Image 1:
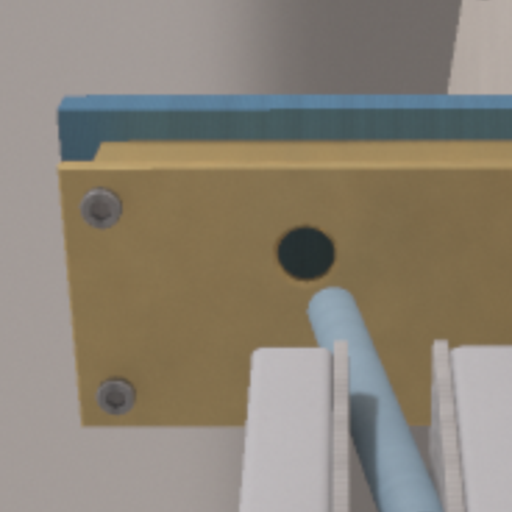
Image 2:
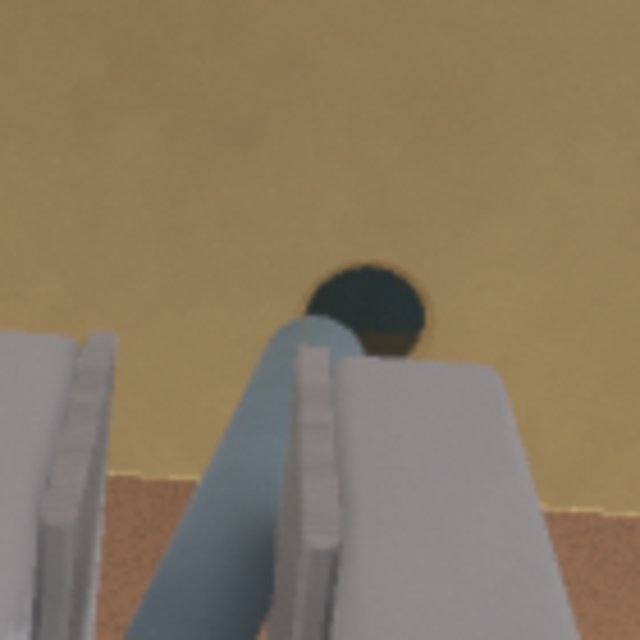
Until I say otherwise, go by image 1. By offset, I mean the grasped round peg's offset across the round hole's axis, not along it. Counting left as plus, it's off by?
-4 mm
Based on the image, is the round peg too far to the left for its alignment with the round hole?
No
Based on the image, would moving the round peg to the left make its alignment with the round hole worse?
No
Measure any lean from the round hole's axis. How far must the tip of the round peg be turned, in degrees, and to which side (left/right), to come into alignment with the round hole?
10 degrees, right
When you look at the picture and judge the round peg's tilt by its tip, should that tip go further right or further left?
The tip should go further right.
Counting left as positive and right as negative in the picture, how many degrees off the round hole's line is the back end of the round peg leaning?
-10°
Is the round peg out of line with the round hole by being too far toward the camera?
No
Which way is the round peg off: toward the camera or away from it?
Away from the camera, 2 mm.
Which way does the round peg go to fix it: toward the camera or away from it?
Toward the camera, 2 mm.
